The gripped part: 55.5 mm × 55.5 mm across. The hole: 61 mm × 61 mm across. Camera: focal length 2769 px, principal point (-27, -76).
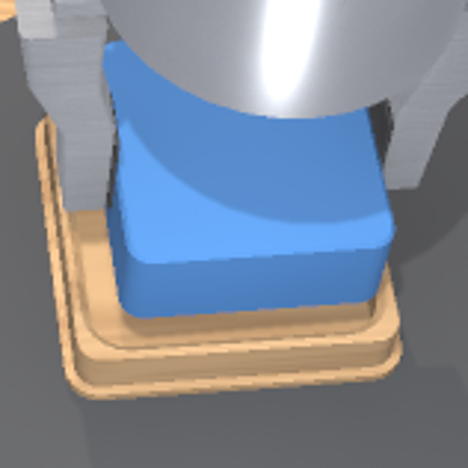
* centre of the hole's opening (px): (218, 210)
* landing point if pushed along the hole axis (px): (230, 204)
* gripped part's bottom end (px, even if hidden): (231, 200)
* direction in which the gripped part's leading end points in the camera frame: [-0.03, 0.62, 0.79]
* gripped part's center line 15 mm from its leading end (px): (239, 161)
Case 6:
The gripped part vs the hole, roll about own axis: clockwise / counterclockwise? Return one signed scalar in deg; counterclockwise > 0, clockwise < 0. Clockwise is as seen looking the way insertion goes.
0
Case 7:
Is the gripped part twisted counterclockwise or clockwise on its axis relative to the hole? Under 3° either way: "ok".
ok
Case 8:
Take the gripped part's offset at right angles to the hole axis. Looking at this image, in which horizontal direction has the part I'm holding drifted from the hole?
To the right.
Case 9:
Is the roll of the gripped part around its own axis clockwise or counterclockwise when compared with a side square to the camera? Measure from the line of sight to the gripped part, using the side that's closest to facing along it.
counterclockwise
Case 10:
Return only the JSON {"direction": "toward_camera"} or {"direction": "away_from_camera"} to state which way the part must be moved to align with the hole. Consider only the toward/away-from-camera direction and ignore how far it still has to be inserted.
{"direction": "toward_camera"}
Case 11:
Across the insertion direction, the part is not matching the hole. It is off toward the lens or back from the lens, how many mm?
Back from the lens, 2 mm.
